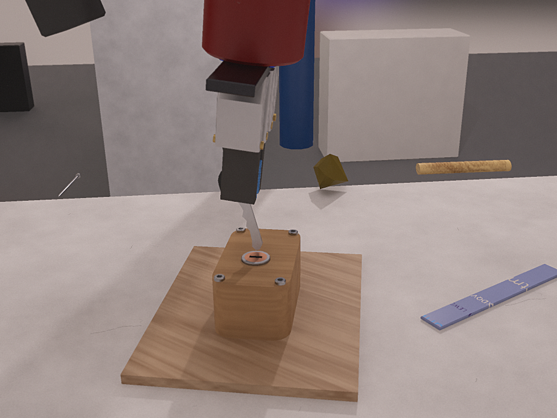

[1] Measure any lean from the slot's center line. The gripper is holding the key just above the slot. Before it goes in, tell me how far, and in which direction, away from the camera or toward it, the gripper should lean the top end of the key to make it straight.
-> 11 degrees, toward the camera
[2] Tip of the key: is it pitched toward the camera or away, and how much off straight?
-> Toward, 11°
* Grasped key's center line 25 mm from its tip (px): [246, 211]
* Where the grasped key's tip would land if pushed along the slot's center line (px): [258, 251]
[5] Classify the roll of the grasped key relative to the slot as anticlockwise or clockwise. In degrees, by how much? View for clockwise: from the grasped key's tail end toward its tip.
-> Can't tell exactly from this view: probably between 26 degrees clockwise and 12 degrees anticlockwise. A closer look or another angle would help.
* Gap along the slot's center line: 1.7 mm
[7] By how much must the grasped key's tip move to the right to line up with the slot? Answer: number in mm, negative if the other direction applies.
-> -1.6
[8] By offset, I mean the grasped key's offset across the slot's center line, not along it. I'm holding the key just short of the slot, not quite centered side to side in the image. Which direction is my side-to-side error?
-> Rightward.
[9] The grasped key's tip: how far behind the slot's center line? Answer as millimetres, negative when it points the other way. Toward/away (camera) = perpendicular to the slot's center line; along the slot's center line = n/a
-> 7.1
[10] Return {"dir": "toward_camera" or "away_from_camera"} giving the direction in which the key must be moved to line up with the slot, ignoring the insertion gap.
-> {"dir": "toward_camera"}
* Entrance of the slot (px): [255, 256]
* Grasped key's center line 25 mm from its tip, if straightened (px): [257, 212]
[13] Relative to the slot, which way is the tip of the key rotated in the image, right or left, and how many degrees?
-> Right, 16 degrees
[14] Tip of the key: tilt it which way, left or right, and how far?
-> 16° to the left
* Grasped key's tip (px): [258, 249]
